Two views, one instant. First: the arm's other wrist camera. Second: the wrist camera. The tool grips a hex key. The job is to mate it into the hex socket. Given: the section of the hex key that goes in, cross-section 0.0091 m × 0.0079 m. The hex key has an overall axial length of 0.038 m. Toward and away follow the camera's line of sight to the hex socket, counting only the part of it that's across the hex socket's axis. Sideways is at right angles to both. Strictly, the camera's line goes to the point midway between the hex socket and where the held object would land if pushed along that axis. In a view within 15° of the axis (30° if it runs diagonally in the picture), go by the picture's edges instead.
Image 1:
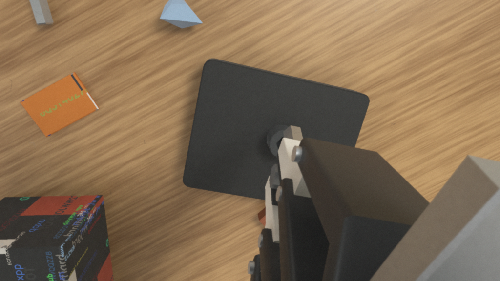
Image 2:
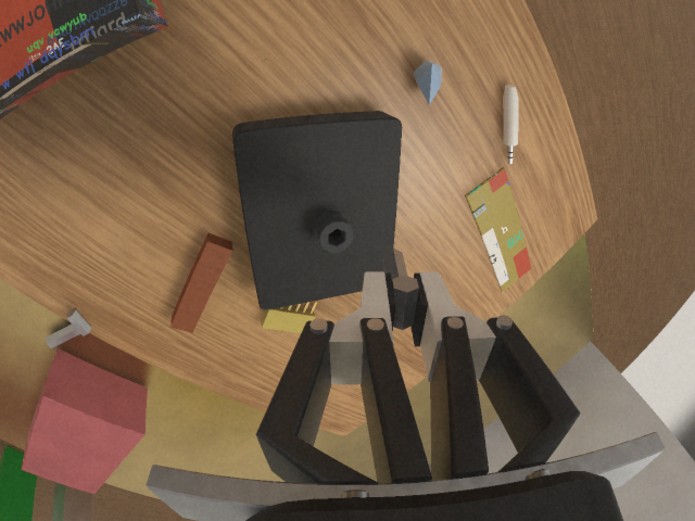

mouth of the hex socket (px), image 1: (284, 144)
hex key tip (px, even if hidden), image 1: (292, 132)
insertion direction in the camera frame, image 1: [-0.08, -0.29, 0.95]
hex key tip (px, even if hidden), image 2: (392, 256)
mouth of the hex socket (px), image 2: (337, 237)
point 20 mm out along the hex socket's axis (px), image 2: (350, 260)
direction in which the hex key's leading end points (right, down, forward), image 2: [0.00, -0.56, 0.83]
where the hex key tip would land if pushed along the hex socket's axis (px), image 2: (366, 222)
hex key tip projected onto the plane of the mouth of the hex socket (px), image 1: (280, 118)
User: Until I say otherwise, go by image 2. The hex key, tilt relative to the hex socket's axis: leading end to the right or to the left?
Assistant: right
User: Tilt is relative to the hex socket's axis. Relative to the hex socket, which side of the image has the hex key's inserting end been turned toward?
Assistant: Right
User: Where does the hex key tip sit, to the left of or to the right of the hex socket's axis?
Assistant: right
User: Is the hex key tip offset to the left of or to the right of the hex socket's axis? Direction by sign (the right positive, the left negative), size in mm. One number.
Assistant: 15
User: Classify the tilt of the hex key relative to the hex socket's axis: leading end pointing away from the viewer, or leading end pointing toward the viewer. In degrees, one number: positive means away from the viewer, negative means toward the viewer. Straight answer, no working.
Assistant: 9.7
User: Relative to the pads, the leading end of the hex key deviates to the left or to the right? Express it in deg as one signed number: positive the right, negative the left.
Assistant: 0.0
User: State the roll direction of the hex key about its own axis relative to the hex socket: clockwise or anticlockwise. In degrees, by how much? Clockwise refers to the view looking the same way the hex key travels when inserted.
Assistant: 0.0°
